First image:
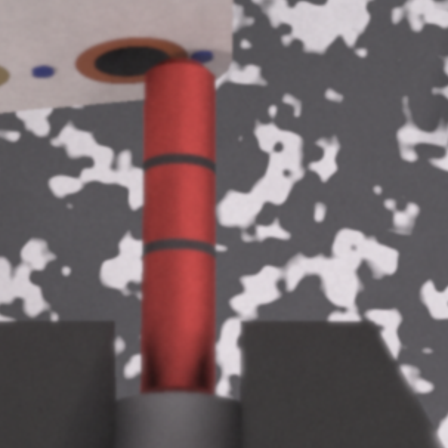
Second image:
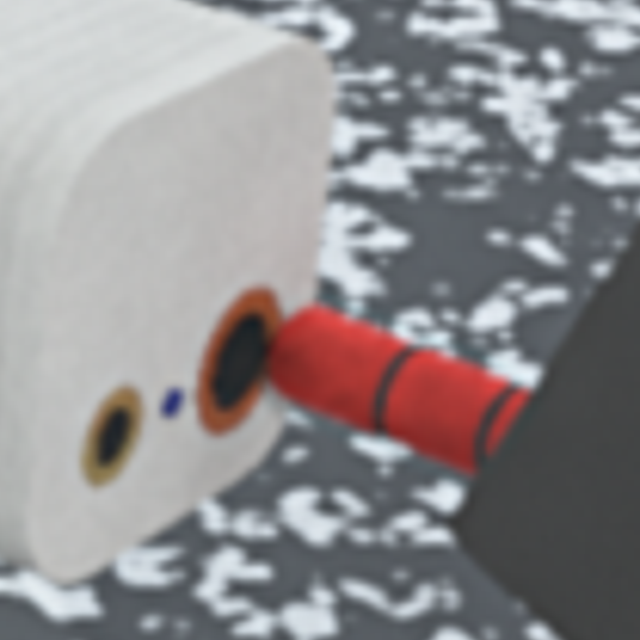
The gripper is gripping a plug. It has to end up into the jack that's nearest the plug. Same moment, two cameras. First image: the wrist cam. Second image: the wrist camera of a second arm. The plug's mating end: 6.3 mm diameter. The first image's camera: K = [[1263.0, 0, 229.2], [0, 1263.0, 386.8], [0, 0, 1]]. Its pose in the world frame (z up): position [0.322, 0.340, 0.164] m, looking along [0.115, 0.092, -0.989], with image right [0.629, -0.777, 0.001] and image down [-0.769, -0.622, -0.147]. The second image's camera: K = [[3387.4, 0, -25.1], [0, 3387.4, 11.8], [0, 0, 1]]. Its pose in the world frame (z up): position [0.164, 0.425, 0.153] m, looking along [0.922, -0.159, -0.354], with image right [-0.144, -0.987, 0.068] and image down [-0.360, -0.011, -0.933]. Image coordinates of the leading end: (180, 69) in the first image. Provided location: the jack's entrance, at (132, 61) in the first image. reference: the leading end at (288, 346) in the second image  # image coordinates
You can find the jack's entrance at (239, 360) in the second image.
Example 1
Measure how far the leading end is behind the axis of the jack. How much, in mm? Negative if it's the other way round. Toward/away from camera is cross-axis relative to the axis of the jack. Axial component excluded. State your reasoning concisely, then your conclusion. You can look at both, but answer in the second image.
The second image: leading end at (288, 346), jack at (239, 360)
The first image: leading end at (180, 69), jack at (132, 61)
Let g be the gap along the axis, d the offset away from the second image's camera, and s the offset downward in the second image
s ≈ -1.9 mm
In the second image it looks 2.6 mm out along the axis: 0.89 g + 0.45 d = 2.6
In the first image it looks 4.2 mm across the axis (right is positive): 0.89 d - 0.46 s = 4.2
Solving: g = 1.0 mm, d = 3.7 mm
Final answer: 3.7

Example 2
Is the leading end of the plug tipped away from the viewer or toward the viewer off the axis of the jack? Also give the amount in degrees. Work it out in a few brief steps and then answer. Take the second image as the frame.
Leading end at (288, 346)
10 mm back along its center line: (415, 397)
If it were straight, that would be at (423, 397)
The difference has a component of 6.8 px toward the viewer
At about 6.55 px/mm, that's 6.8 / 6.55 = 1.0 mm
Its tail end leans asin(1.0 / 10) = 6° that way, so its leading end points away from the viewer
Final answer: 6° away

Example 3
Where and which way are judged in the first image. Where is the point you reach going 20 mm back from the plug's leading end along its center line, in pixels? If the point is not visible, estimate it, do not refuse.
(178, 288)

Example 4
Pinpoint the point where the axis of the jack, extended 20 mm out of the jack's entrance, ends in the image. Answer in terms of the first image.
(152, 281)

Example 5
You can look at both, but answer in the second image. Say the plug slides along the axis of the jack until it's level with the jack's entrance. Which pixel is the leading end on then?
(274, 341)

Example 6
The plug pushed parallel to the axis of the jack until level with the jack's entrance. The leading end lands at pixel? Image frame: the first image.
(179, 57)

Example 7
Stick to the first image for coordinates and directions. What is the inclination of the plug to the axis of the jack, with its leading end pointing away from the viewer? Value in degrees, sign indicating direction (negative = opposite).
2

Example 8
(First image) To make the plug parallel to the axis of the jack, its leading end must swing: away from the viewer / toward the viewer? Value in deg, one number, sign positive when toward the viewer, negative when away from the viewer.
2
